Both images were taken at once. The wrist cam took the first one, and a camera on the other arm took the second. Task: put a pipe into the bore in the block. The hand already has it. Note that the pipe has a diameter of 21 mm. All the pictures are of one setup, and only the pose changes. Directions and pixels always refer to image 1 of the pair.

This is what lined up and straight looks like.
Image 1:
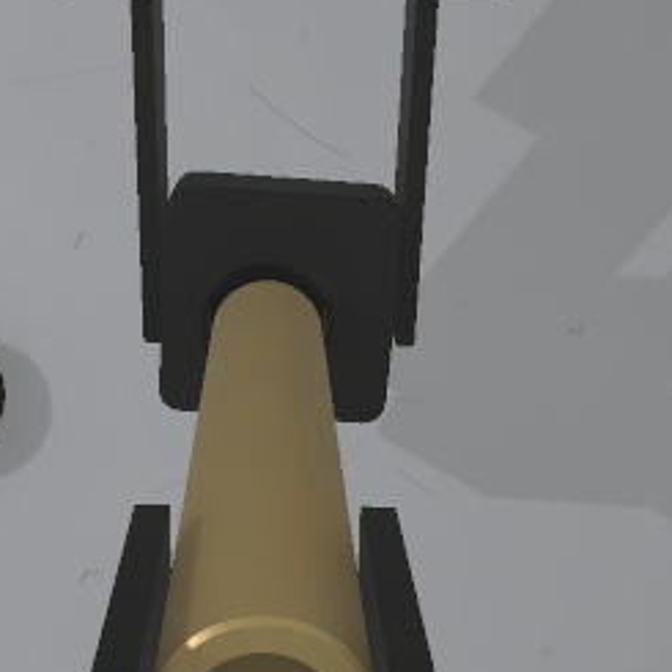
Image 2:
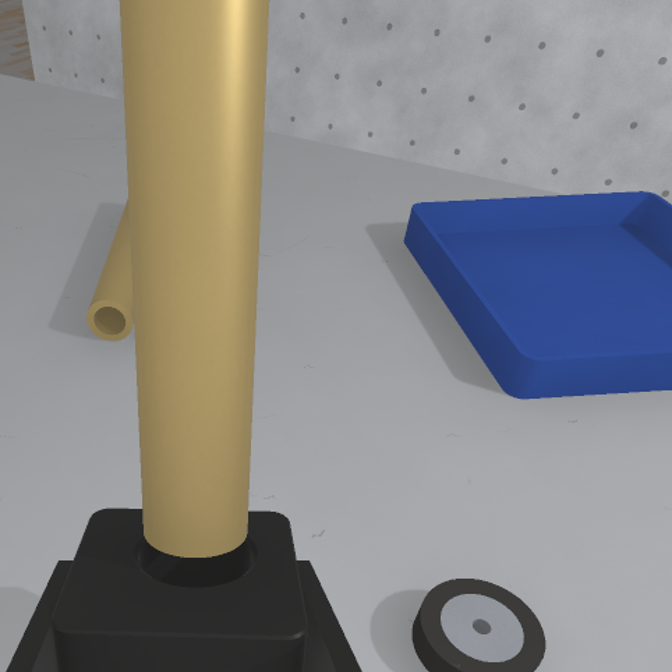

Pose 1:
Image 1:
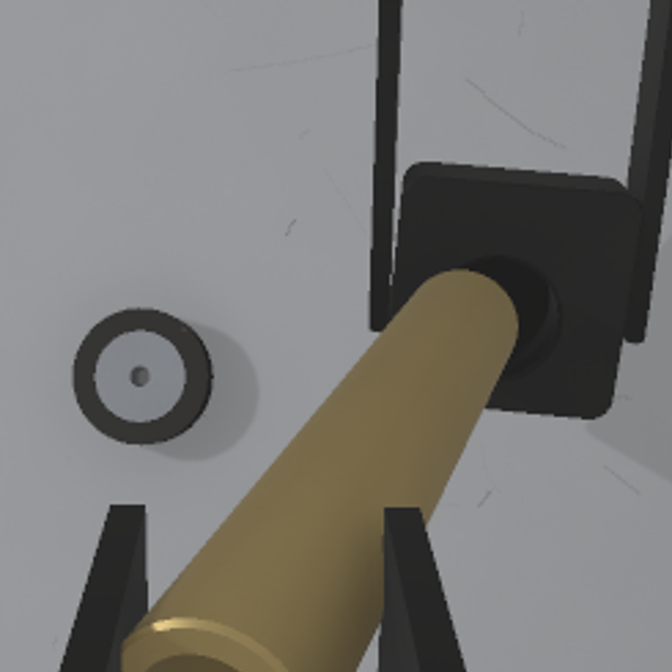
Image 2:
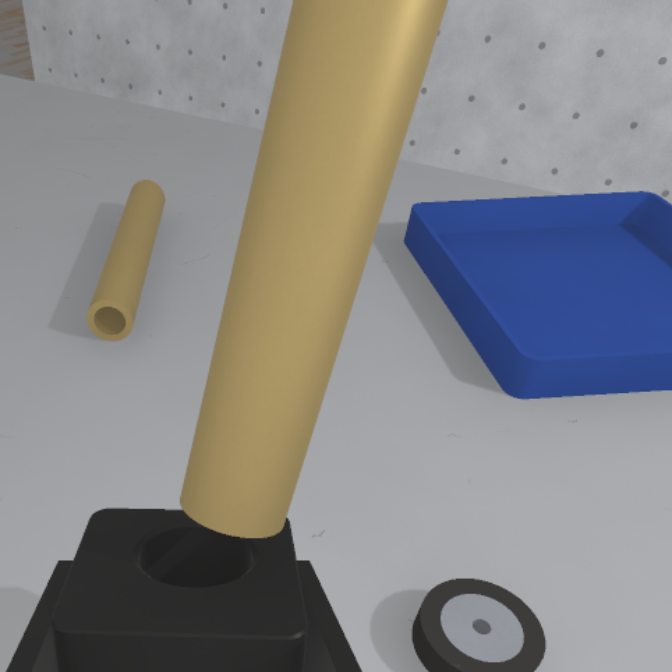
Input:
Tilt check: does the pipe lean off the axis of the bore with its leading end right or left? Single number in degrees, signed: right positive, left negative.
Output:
12

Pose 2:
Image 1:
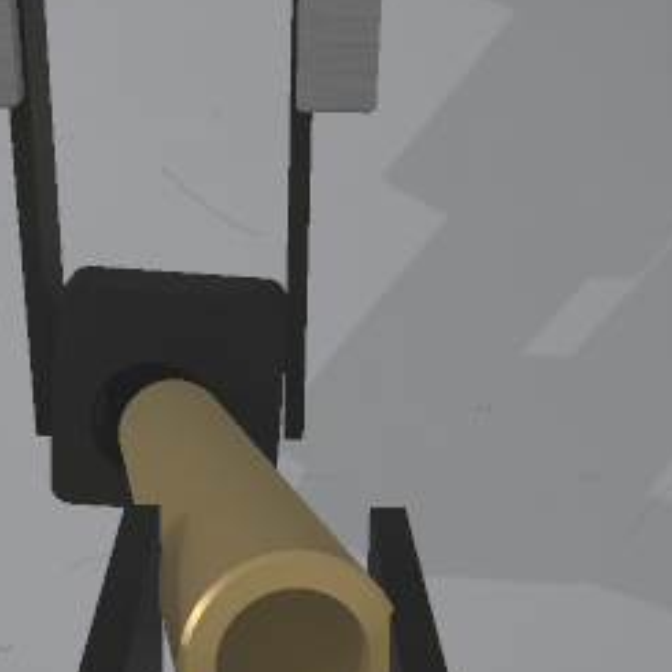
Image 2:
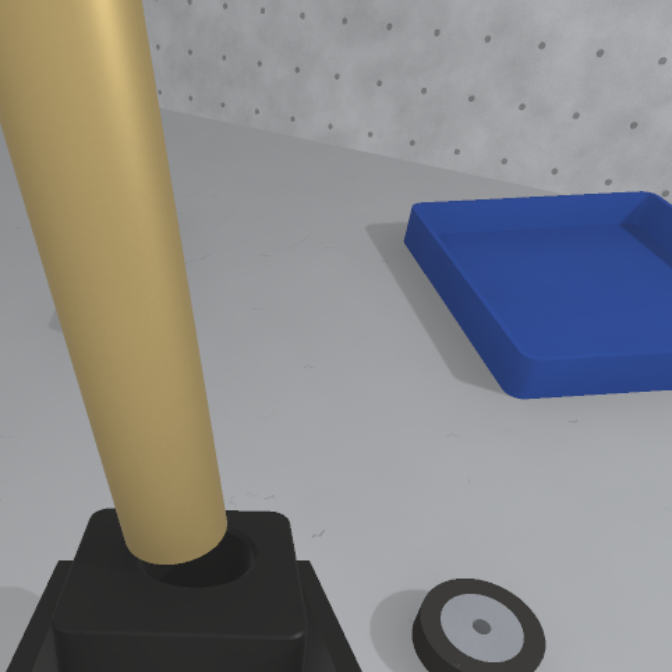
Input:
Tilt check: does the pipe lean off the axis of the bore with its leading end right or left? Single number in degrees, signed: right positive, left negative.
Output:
-6

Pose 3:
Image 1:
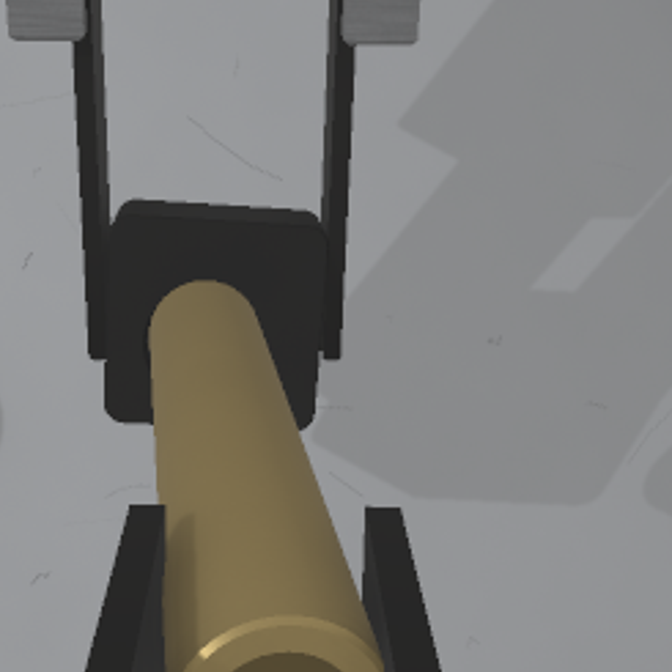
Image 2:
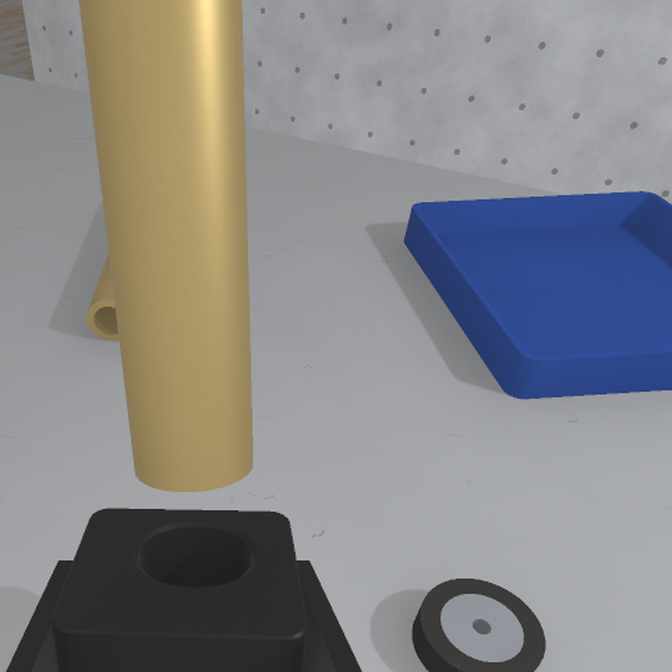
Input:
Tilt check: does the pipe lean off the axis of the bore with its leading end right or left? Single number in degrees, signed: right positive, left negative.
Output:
-4

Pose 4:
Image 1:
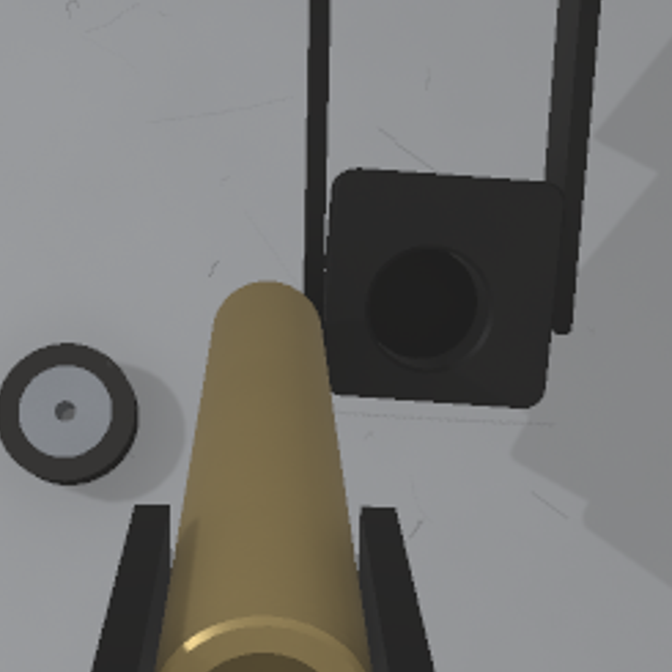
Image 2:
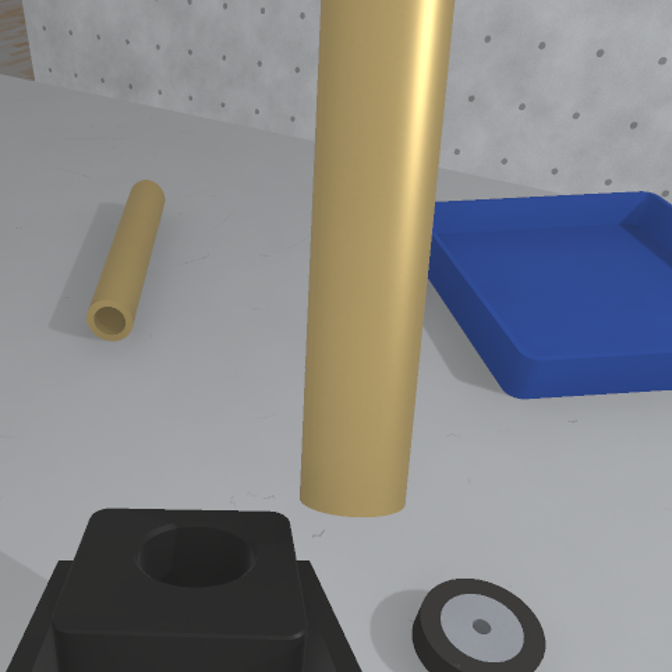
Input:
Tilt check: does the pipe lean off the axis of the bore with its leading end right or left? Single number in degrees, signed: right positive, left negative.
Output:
0

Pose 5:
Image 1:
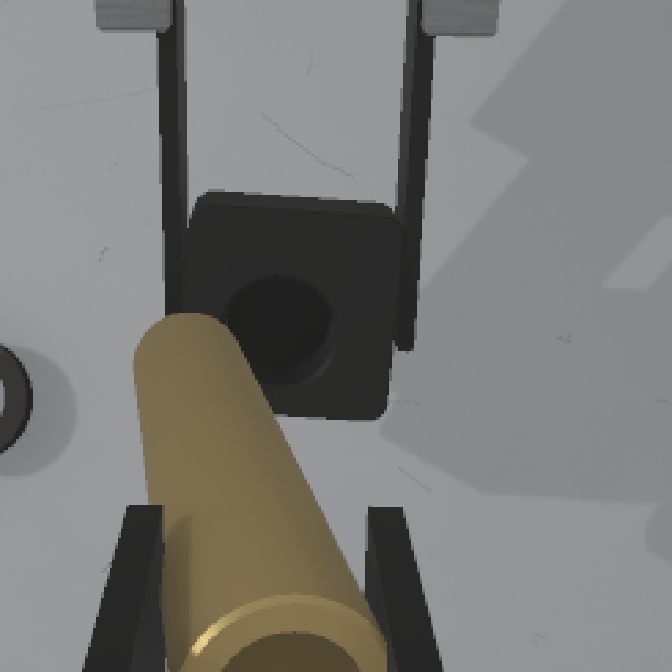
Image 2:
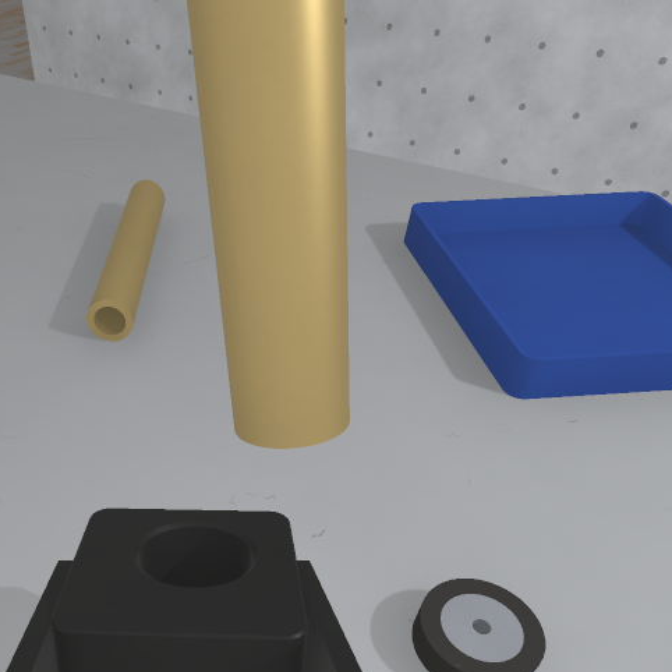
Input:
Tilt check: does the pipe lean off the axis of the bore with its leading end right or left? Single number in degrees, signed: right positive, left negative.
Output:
-8
